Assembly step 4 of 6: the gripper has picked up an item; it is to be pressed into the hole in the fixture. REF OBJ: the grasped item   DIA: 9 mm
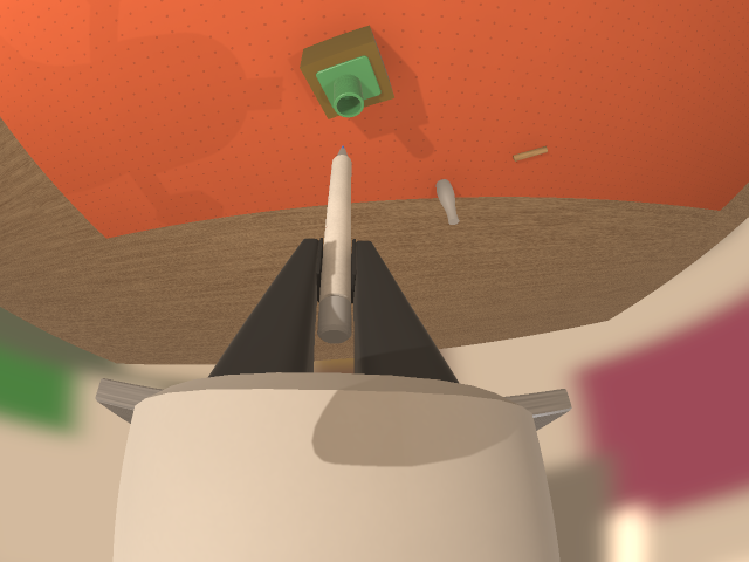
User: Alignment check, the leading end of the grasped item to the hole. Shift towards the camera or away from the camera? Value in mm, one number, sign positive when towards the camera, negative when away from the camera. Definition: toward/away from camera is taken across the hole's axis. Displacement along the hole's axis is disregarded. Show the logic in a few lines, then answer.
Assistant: Leading end at [343, 146], hole at [348, 105]
Gap along the axis ≈ 56.3 mm
Pushed straight in, it lands at [340, 93]
Its miss has a component of 13.4 px towards the camera
Scale that way ≈ 1.25 px/mm
Offset = 13.4 / 1.25 = 10.7 mm
So: -10.7
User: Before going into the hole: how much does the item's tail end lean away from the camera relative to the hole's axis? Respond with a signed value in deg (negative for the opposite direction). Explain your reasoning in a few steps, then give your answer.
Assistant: If it were straight, the item would be seen about 40° from end-on
It's seen about 25° from end-on
Its tail end leans 40 - 25 = 15° towards the camera, so its leading end points away from the camera
So: -15
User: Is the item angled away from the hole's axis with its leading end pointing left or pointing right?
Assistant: right
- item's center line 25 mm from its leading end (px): [341, 169]
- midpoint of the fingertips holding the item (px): [337, 253]
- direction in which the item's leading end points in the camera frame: [-0.05, -0.75, 0.66]
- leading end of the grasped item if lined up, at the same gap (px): [353, 160]
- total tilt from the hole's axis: 15°
